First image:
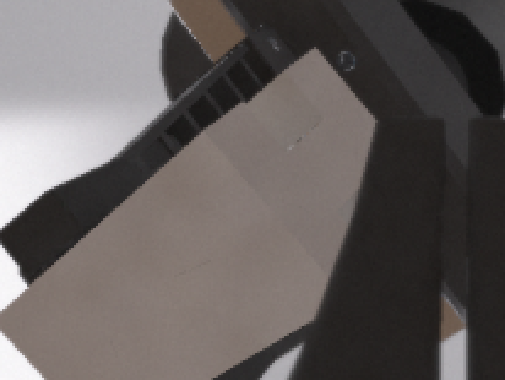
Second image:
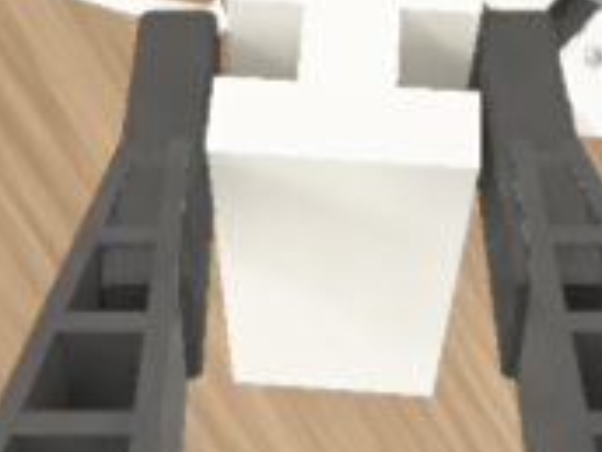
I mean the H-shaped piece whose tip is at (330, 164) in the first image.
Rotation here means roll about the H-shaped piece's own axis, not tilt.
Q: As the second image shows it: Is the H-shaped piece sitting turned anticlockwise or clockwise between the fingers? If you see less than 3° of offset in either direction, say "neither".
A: Clockwise

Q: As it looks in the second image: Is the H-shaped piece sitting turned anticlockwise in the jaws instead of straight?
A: No
